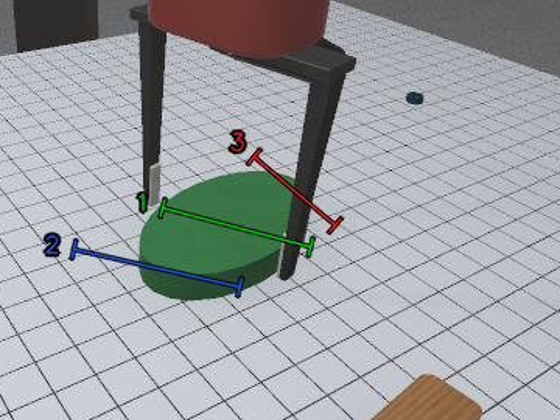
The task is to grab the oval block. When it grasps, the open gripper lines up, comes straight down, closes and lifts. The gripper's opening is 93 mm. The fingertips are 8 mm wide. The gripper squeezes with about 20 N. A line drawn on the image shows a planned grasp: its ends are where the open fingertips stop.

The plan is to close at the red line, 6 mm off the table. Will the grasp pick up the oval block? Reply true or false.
false
